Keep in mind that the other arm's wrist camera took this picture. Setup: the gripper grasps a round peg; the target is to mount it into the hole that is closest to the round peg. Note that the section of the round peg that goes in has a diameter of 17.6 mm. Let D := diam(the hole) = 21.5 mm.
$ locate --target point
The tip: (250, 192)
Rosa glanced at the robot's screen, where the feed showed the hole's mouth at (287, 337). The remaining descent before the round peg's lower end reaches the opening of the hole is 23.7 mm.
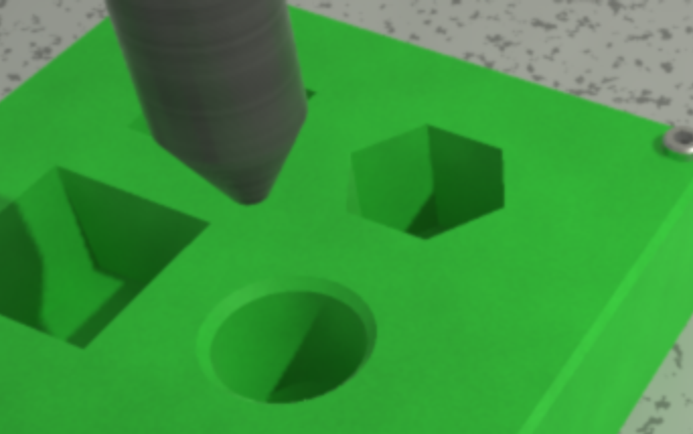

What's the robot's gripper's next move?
It's lined up and straight, so push it straight in.
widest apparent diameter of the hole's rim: 160 px
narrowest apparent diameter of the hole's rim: 111 px
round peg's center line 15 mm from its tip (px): (218, 75)
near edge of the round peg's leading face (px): (253, 204)
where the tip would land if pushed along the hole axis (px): (290, 337)
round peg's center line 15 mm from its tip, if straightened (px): (217, 75)
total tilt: 0.1°
